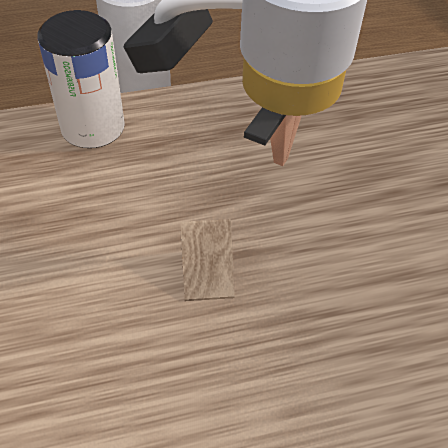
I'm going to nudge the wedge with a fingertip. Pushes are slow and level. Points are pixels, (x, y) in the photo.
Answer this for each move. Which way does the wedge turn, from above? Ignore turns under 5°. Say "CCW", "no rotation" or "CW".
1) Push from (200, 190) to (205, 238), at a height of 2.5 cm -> no rotation
